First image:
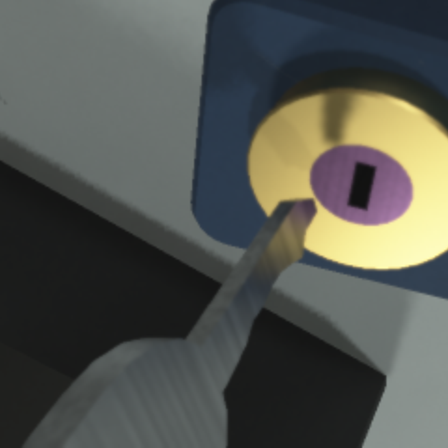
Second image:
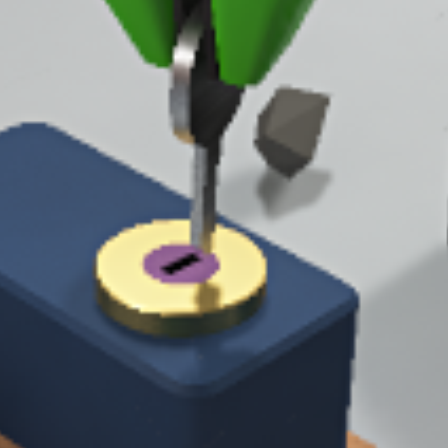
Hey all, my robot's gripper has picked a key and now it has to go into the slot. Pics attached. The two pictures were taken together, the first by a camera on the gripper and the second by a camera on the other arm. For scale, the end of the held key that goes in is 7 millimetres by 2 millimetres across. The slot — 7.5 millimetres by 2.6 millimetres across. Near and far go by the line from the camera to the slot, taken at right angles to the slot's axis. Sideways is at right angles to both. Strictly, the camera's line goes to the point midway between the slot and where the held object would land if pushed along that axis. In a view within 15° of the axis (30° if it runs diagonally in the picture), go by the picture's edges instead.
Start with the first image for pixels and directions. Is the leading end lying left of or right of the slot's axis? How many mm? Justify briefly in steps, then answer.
Leading end at (307, 204), slot at (361, 186)
Gap along the axis ≈ 4.3 mm
Pushed straight in, it lands at (323, 179)
Its miss has a component of 36.4 px left
Scale that way ≈ 8.24 px/mm
Offset = 36.4 / 8.24 = 4.4 mm
Answer: Left, 4.4 mm

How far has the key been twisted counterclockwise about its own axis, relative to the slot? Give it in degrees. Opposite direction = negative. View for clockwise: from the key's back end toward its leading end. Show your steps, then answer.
Across its leading end, its midline runs from (299, 204) to (315, 204)
Matched to the slot, that would run from (299, 202) to (315, 206)
So it's rolled about 20° counterclockwise
Answer: 20
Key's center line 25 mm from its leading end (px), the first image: (178, 409)
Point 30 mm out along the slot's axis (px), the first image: (229, 420)
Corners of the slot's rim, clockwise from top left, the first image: (356, 160), (376, 166), (367, 210), (347, 205)
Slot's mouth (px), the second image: (181, 264)
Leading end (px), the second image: (204, 252)
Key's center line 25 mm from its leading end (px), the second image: (210, 116)
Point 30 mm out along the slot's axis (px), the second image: (182, 103)
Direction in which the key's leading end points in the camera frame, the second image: [-0.11, 0.84, 0.54]
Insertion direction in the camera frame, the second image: [-0.09, 0.83, 0.55]
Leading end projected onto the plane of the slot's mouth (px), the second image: (203, 274)
